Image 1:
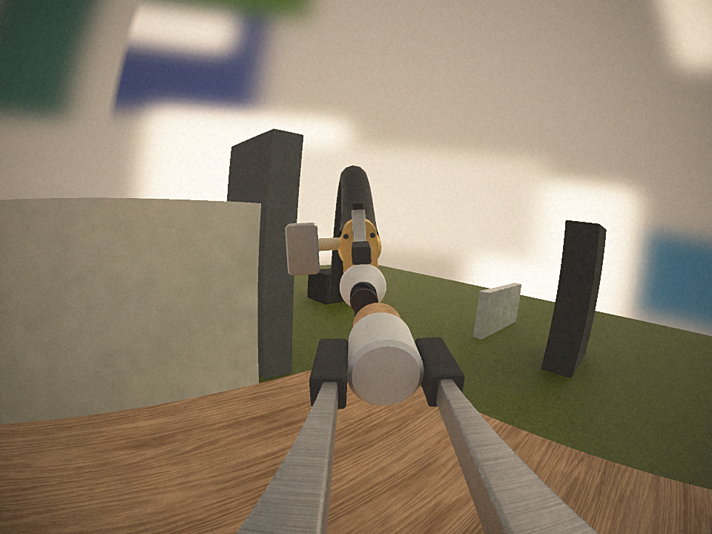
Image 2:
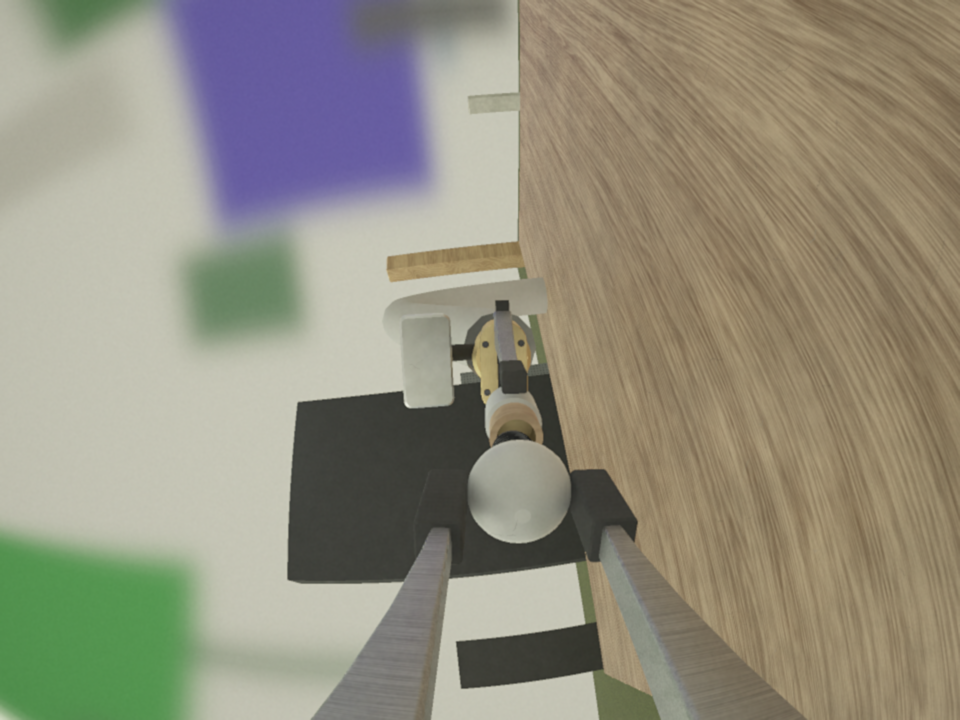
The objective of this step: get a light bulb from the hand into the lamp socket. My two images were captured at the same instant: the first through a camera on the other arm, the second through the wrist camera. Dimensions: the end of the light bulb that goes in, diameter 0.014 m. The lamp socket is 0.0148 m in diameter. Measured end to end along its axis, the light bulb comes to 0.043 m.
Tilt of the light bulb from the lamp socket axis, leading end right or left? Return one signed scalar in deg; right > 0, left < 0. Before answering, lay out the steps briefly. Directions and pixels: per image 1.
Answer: Leading end at [364, 302]
30 mm back along its center line: [362, 286]
If it were straight, that would be at [362, 286]
The difference has a component of 0.0 px right
At about 1.76 px/mm, that's 0.0 / 1.76 = 0.0 mm
Its tail end leans asin(0.0 / 30) = 0° that way
Final answer: 0
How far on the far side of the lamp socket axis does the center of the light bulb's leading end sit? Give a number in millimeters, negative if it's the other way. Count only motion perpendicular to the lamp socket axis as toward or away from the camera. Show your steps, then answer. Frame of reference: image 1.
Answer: Image 1: leading end at [364, 302], lamp socket at [377, 326]
Image 2: leading end at [512, 449], lamp socket at [516, 438]
Let g be the gap along the axis, d the offset away from image 1's camera, and s the offset to the right in image 1
s ≈ -4.5 mm
In image 1 it looks 12.4 mm out along the axis: 0.37 g - 0.93 d - 0.04 s = 12.4
In image 2 it looks 3.4 mm out along the axis: 0.34 g + 0.27 d + 0.9 s = 3.4
Solving: g = 24.6 mm, d = -3.4 mm
Final answer: -3.4
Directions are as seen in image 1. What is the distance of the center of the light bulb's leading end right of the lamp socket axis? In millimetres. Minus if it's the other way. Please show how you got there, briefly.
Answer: Leading end at [364, 302], lamp socket at [377, 326]
Gap along the axis ≈ 25.1 mm
Pushed straight in, it lands at [365, 320]
Its miss has a component of 11.0 px left
Scale that way ≈ 2.44 px/mm
Offset = 11.0 / 2.44 = 4.5 mm
Final answer: -4.5
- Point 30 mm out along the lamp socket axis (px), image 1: [373, 304]
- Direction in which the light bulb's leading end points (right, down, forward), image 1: [0.00, 0.19, -0.98]
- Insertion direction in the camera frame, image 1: [0.00, 0.19, -0.98]
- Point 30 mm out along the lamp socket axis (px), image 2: [522, 469]
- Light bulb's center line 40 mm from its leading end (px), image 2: [521, 509]
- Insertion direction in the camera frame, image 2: [0.01, -0.16, 0.99]
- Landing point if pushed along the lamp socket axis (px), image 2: [508, 426]
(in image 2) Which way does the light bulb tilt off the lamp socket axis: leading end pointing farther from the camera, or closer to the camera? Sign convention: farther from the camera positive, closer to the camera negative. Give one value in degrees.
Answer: 0
